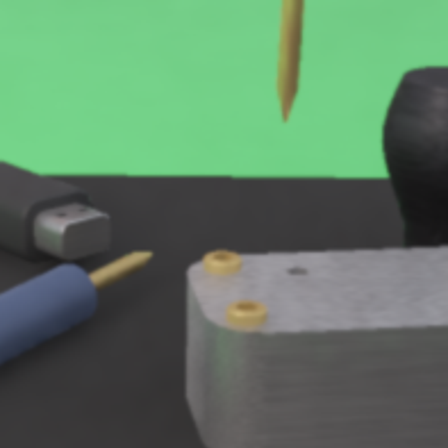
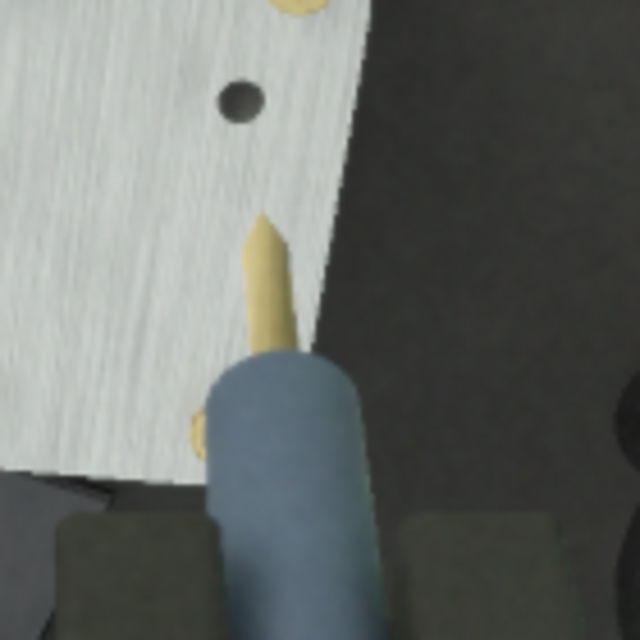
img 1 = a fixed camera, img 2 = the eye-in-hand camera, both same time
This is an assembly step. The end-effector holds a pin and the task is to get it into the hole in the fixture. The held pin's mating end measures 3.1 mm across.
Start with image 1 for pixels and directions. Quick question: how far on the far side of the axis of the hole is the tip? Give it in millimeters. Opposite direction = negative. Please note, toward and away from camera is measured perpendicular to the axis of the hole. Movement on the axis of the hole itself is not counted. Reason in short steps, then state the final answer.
Image 1: tip at (285, 122), hole at (297, 271)
Image 2: tip at (262, 215), hole at (240, 101)
Let g be the gap along the axis, d the offset away from image 1's camera, and s the offset to the right in image 1
s ≈ -2.7 mm
In image 1 it looks 20.2 mm out along the axis: 0.95 g + 0.33 d = 20.2
In image 2 it looks 0.5 mm across the axis (right is positive): 0.9 d - 0.43 s = 0.5
Solving: g = 21.5 mm, d = -0.7 mm
So: -0.7
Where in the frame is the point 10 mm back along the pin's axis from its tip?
(290, 47)
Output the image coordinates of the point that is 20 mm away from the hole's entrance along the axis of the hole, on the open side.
(304, 133)
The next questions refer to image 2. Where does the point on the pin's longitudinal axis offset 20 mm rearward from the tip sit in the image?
(278, 381)
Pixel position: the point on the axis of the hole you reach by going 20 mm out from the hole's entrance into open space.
(256, 240)
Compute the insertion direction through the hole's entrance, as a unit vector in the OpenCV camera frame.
[-0.01, -0.61, 0.79]
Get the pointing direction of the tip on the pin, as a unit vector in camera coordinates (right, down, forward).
[0.00, -0.63, 0.78]
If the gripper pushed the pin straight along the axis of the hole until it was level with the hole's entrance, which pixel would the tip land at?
(244, 66)
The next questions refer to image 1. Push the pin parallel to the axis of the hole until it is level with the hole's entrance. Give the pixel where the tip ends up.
(278, 272)
